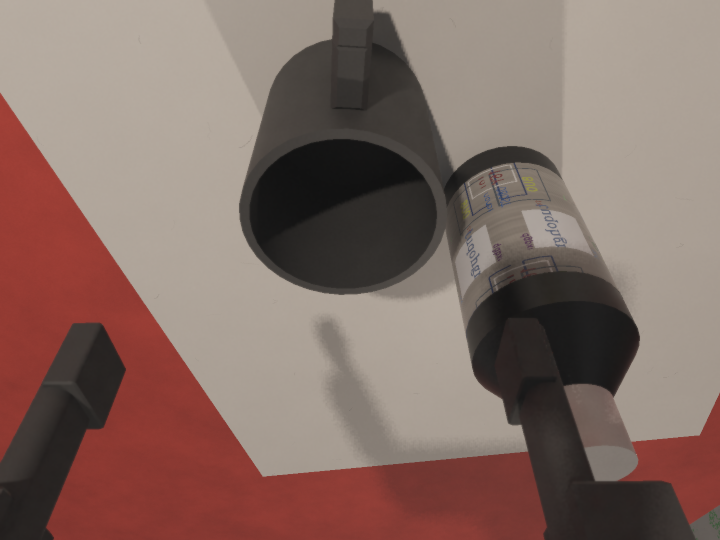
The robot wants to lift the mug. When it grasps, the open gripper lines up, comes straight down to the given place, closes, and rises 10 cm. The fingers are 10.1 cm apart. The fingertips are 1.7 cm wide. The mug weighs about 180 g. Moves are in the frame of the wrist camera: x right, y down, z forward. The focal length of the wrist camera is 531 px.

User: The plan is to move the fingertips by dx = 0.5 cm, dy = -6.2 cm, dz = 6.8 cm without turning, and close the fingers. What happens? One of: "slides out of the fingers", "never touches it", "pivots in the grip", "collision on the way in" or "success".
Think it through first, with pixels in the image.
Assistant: Open fingertips: (208, 162) and (467, 159)
Their height above the table: 4.4 cm
Way in: clear.
The fingers overlap it by 3.2 cm from their tips.
Width at the pads: 7.2 cm
Once gripped, the pads press on it head-on.
Weight: about 180 g
Center of mass: (346, 143), 0.2 cm horizontally from the middle of where it's gripped
The pads can hold that.
Answer: success

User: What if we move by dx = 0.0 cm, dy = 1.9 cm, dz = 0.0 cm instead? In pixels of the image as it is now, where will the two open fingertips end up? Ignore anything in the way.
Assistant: (115, 420) and (499, 416)

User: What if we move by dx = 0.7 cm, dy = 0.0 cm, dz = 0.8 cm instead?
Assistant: (155, 342) and (519, 338)
